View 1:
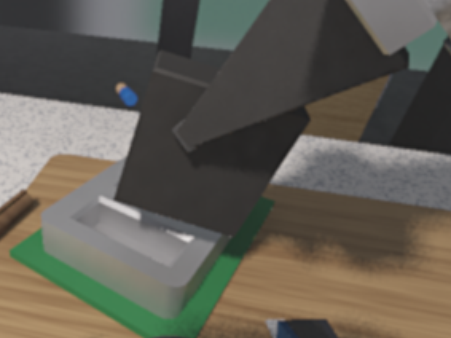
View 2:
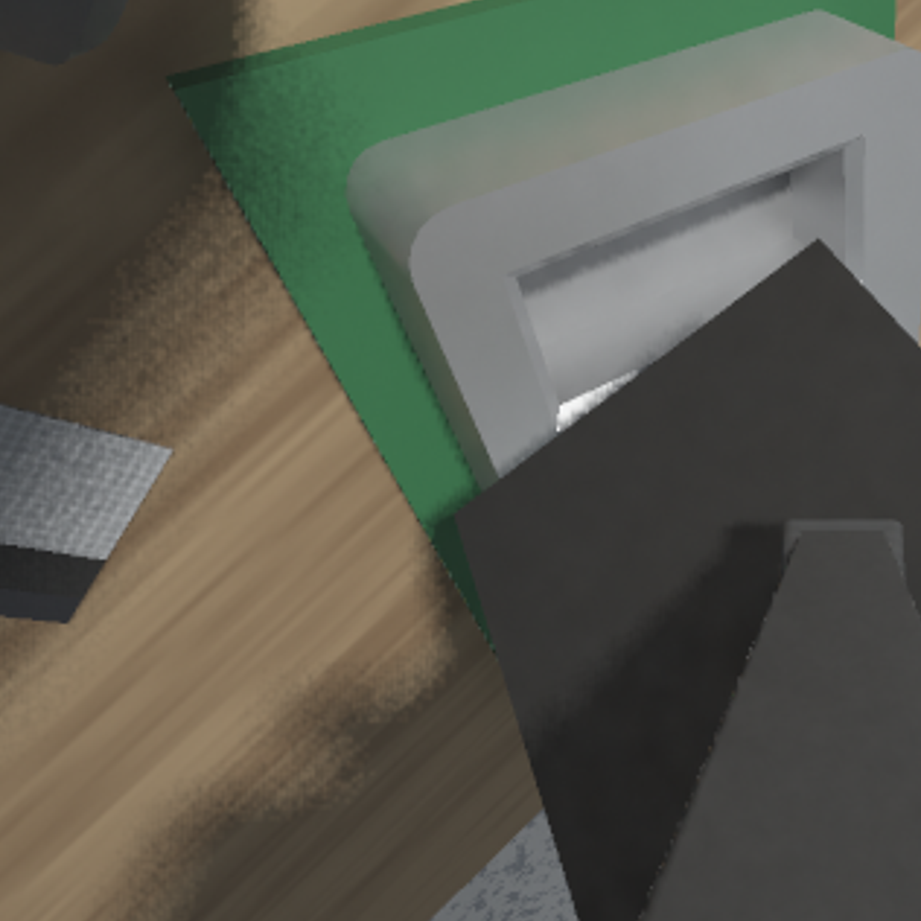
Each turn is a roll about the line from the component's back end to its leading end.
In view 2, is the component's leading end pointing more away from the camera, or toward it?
away

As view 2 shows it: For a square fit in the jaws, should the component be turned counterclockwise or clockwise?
clockwise

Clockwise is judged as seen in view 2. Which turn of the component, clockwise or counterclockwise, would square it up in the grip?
clockwise
